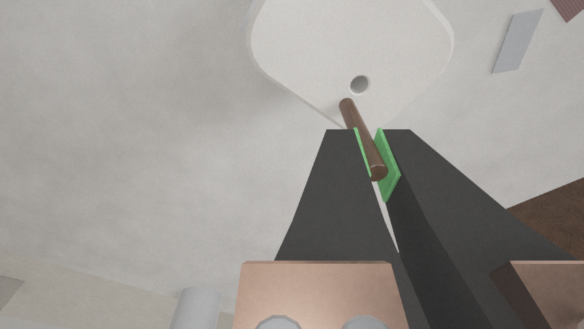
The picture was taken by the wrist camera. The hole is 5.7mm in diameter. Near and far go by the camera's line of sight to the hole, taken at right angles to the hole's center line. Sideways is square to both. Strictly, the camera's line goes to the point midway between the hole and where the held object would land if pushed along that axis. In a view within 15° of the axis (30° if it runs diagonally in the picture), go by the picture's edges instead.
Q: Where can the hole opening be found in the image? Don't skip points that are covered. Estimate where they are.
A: [359, 85]
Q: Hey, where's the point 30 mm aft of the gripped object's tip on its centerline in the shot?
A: [370, 159]
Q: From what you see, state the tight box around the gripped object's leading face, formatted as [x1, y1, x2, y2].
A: [338, 97, 353, 111]
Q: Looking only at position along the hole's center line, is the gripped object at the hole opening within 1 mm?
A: Yes
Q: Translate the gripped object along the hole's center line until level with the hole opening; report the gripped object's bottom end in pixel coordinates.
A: [346, 104]
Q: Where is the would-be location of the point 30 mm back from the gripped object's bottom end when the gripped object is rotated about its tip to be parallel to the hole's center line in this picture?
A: [368, 163]
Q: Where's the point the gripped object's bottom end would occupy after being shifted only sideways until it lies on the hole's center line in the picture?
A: [359, 85]
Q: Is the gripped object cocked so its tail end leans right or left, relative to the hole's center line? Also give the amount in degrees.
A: Right, 1°
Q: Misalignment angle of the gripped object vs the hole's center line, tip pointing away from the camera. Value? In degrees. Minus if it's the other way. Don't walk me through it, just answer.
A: 2
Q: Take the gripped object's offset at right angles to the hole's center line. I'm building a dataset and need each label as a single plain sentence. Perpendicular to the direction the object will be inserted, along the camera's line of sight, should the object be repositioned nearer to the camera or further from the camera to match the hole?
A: It should be repositioned nearer to the camera.
